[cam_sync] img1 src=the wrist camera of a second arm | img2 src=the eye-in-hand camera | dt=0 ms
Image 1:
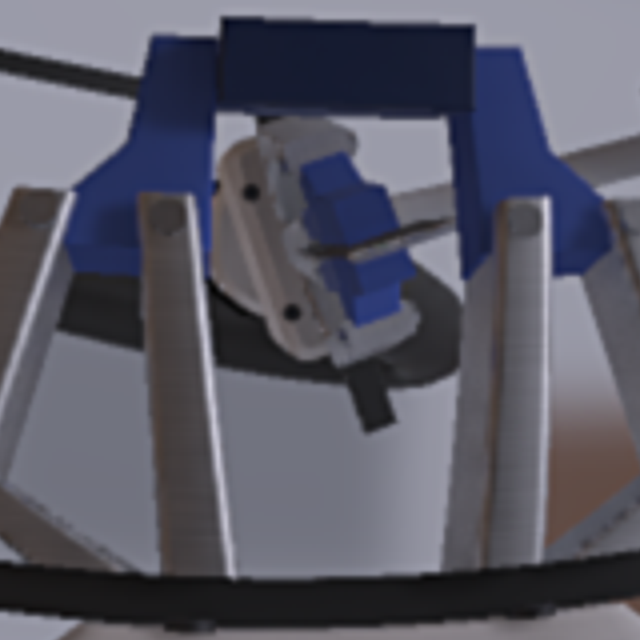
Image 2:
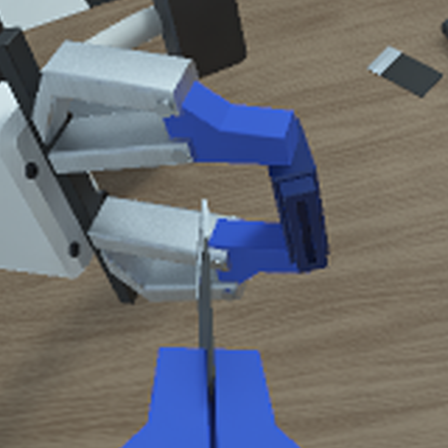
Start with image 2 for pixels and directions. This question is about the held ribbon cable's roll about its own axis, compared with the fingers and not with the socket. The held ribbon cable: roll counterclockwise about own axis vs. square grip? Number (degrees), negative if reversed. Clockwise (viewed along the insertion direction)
3
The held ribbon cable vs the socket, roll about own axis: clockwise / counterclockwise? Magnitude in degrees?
Clockwise, 17°
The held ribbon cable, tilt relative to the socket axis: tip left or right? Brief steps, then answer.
Tip at [201, 235]
20 mm back along its center line: [204, 308]
If it were straight, that would be at [210, 304]
The difference has a component of 6.8 px left
At about 4.87 px/mm, that's 6.8 / 4.87 = 1.4 mm
Its tail end leans asin(1.4 / 20) = 4° that way, so its tip points right
So: Right
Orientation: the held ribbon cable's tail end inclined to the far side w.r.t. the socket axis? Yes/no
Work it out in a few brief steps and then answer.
Tip at [201, 235]
20 mm back along its center line: [204, 308]
If it were straight, that would be at [210, 304]
The difference has a component of 3.3 px to the far side
At about 3.06 px/mm, that's 3.3 / 3.06 = 1.1 mm
Its tail end leans asin(1.1 / 20) = 3° that way, so its tip points to the near side
So: Yes
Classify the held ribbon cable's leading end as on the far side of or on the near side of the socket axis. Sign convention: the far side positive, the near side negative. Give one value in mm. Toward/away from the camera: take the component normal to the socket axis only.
-17.6
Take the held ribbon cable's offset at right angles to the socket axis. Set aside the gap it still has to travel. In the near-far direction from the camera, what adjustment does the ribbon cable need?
Move it farther from the camera.
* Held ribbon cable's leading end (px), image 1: [426, 237]
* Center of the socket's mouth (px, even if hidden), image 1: [323, 82]
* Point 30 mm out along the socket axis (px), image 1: [303, 96]
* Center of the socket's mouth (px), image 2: [307, 234]
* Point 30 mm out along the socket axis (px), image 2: [333, 330]
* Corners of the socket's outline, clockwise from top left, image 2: [296, 203], [305, 200], [316, 263], [308, 265]
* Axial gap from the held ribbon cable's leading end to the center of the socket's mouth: 9.7 mm
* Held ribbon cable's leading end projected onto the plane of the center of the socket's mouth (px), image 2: [197, 205]
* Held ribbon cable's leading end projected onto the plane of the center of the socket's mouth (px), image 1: [440, 242]
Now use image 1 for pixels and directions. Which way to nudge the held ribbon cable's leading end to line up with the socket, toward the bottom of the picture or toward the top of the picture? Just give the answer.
Up
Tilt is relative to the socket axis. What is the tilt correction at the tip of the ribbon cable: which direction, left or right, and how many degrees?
Left, 3°
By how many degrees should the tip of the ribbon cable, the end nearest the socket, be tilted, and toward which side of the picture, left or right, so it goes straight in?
3° to the left
